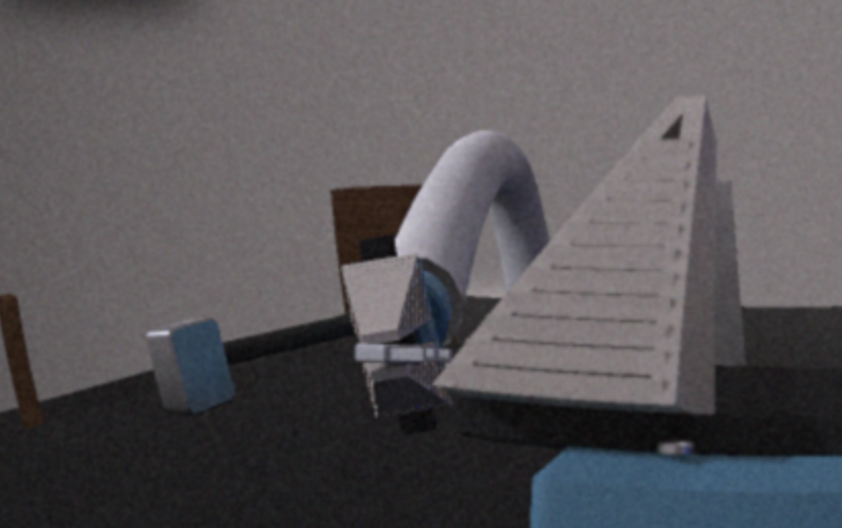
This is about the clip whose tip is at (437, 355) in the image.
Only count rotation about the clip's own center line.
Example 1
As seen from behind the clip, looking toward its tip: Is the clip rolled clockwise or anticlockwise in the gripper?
Anticlockwise
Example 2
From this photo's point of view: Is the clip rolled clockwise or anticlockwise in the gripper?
Clockwise
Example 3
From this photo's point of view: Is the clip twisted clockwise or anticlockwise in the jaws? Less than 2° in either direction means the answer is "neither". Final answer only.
Clockwise
